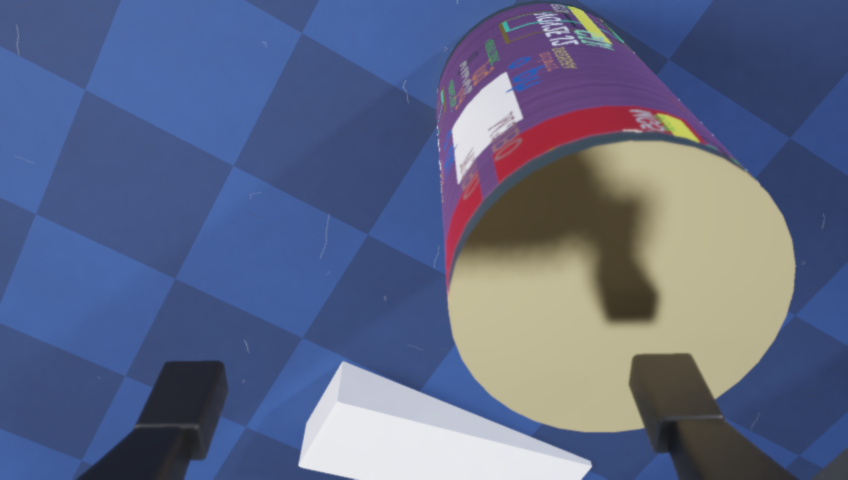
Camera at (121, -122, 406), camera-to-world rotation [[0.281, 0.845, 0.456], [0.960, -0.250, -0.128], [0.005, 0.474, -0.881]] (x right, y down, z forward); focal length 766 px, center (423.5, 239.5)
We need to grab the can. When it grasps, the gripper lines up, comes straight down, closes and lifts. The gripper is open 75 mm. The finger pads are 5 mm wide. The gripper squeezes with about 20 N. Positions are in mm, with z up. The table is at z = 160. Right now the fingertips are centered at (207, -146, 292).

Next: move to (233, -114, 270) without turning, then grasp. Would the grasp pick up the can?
No

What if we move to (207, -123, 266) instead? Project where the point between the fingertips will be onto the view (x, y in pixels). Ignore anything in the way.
(531, 271)

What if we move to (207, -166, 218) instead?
(354, 220)

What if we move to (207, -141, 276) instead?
(450, 317)

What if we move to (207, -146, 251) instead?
(426, 263)
